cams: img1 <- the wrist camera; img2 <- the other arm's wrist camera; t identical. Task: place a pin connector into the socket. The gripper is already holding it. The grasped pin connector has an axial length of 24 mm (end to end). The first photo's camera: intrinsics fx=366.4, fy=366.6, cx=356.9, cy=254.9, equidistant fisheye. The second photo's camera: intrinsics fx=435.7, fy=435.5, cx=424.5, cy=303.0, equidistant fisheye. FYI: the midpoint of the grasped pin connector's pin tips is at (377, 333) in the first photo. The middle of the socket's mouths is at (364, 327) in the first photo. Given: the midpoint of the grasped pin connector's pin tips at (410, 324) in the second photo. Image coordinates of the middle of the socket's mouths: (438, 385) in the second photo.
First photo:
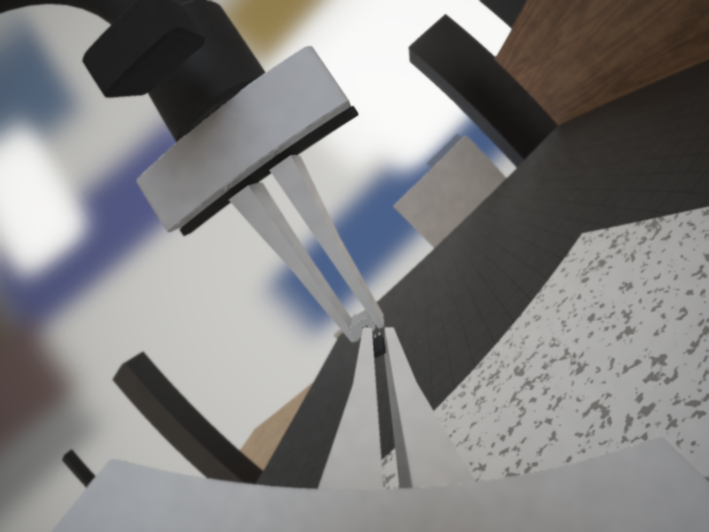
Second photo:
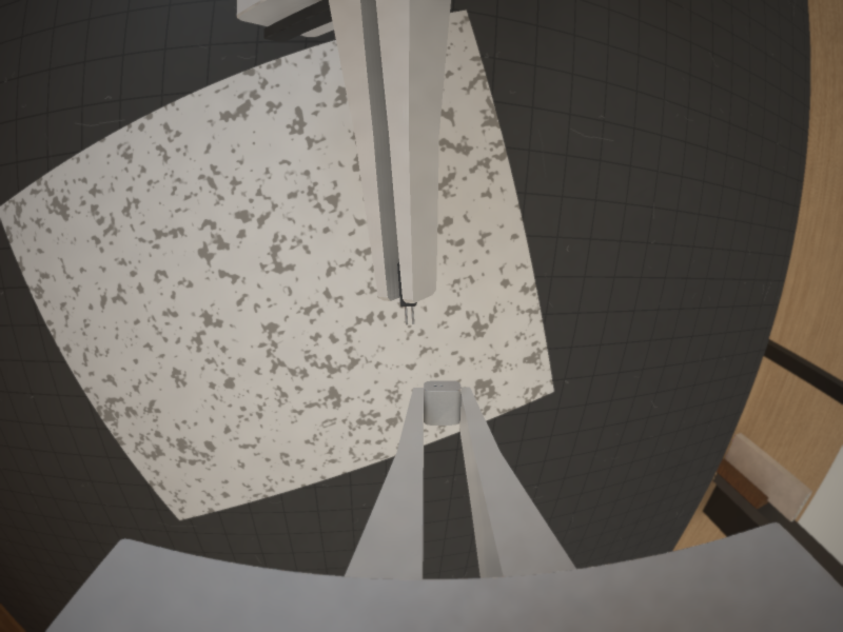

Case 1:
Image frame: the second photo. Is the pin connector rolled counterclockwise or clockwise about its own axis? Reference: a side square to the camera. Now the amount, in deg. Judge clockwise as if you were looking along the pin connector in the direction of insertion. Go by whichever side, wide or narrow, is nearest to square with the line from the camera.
Hard to tell from this view: somewhere between 49° clockwise and 4° counterclockwise. I'd look again from closer, or from another side.
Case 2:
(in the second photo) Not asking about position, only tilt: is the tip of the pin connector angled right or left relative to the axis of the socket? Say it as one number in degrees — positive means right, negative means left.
3
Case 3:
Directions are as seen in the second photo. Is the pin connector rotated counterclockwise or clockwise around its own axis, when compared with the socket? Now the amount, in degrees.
Can't tell exactly from this view: somewhere between 20° clockwise and 24° counterclockwise. A closer look or another angle would help.
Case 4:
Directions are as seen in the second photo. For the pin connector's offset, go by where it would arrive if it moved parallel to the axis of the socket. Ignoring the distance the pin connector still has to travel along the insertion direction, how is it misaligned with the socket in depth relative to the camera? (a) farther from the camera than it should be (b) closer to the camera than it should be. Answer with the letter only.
b
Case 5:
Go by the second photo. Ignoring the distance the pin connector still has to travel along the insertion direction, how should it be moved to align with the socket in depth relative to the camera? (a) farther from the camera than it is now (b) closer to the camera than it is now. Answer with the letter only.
a
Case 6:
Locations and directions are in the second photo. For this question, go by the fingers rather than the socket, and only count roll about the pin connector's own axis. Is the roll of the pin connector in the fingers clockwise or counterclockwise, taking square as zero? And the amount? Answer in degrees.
Hard to tell from this view: probably between 1° clockwise and 43° counterclockwise. A closer look or another angle would help.
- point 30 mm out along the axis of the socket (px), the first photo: (362, 349)
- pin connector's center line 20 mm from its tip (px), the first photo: (378, 349)
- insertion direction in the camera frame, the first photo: [0.06, -0.22, 0.97]
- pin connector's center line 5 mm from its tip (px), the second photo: (409, 311)
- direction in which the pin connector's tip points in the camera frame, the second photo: [0.06, 0.97, 0.25]
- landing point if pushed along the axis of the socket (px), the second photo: (410, 388)
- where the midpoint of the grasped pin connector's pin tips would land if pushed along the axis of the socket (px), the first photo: (377, 315)
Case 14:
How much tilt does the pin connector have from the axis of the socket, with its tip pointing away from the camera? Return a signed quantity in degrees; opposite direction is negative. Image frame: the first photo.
2
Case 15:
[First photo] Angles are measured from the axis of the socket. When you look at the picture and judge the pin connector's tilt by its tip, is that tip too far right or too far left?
The tip is too far left.
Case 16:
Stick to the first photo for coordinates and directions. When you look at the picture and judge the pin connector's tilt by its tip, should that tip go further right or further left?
The tip should go further right.
